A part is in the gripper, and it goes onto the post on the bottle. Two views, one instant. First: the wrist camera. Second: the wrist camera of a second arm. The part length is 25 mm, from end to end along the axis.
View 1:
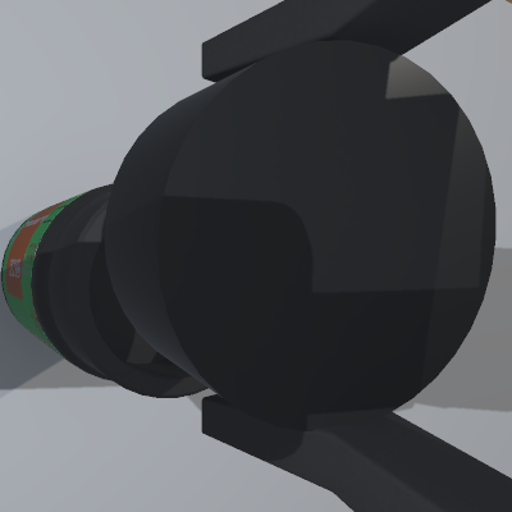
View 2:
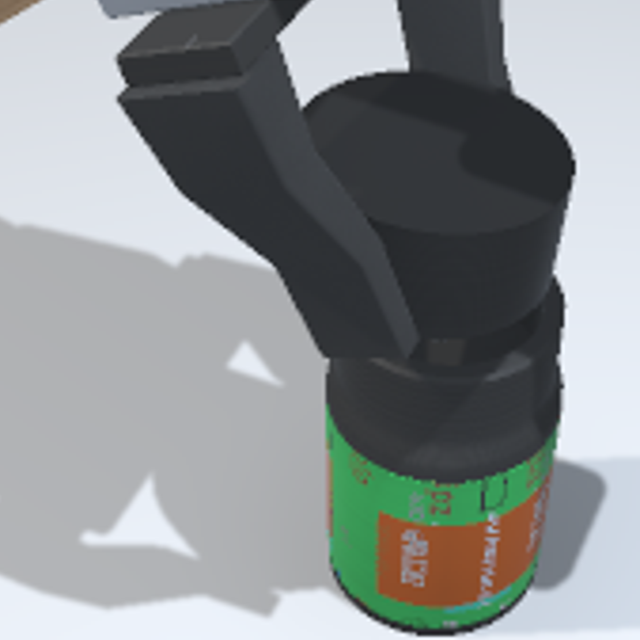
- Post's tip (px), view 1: [176, 287]
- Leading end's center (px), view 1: [244, 234]
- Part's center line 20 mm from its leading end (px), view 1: [318, 240]
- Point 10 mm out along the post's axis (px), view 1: [199, 290]
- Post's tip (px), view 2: [450, 296]
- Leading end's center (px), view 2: [419, 250]
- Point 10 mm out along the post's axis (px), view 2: [452, 260]
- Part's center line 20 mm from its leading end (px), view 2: [431, 166]
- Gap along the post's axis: 20.3 mm
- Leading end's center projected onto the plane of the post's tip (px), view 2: [415, 325]
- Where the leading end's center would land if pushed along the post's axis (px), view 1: [190, 237]
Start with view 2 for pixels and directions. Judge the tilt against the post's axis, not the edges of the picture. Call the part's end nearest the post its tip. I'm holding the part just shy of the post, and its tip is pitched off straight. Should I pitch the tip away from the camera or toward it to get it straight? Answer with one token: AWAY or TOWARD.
AWAY
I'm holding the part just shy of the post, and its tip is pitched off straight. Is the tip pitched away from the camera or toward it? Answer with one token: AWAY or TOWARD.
TOWARD
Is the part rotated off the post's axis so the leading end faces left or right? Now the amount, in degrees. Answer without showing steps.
Left, 5°
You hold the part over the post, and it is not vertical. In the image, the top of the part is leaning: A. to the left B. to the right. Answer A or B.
B
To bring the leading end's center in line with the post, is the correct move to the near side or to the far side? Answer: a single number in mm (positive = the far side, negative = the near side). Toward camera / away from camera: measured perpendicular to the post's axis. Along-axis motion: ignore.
9.0
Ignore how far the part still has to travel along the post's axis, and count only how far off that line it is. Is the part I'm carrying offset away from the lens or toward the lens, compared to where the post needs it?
It's offset toward the lens.
